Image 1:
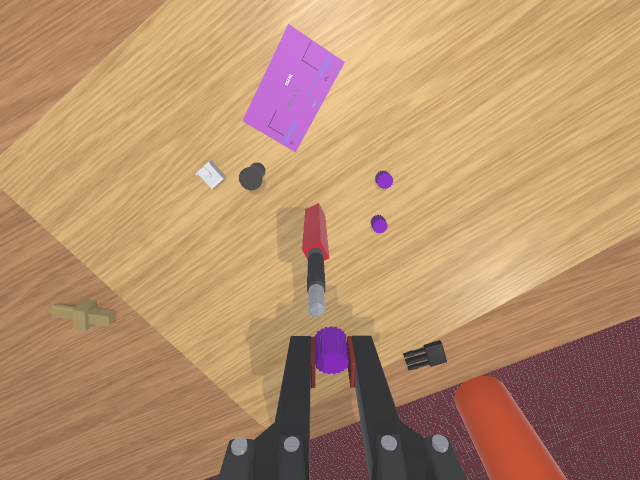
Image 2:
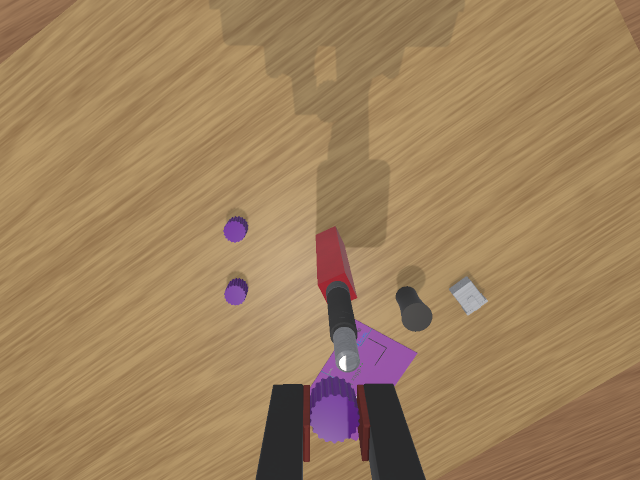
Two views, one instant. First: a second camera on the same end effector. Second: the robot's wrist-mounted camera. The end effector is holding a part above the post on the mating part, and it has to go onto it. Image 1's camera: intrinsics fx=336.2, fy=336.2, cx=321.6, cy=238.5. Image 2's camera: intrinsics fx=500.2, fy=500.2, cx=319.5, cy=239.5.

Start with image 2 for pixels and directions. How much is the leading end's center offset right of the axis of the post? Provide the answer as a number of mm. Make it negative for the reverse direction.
-6.4
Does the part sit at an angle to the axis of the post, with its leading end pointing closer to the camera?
no
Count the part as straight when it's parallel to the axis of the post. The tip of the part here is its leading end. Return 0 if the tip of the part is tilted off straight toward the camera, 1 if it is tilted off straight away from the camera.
1
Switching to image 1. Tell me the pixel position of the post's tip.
[316, 311]
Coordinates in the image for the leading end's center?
[330, 337]
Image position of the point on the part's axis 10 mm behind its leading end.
[331, 354]
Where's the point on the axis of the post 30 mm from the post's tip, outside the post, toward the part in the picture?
[316, 350]
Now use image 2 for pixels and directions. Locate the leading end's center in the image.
[332, 398]
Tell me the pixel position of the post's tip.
[347, 363]
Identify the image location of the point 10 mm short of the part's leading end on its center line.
[334, 411]
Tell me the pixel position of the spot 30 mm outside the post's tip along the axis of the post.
[355, 412]
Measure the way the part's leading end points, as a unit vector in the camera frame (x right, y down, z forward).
[-0.01, -0.09, 1.00]
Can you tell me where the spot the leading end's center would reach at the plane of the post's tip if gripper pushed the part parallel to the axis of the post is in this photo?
[330, 364]
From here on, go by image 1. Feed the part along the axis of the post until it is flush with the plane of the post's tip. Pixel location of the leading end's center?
[328, 310]
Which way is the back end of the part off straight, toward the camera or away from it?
Away from the camera, by 10°.
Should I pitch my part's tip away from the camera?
Yes.
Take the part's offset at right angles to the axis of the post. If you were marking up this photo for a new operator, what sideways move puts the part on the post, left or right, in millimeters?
Left, 6.4 mm
